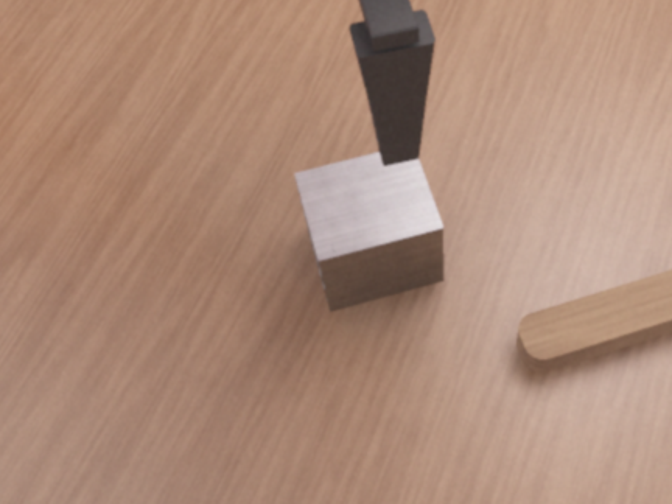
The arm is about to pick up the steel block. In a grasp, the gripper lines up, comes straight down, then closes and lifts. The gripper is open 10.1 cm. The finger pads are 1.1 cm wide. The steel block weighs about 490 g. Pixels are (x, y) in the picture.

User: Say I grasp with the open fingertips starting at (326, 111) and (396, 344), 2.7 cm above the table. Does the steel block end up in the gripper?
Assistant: Yes
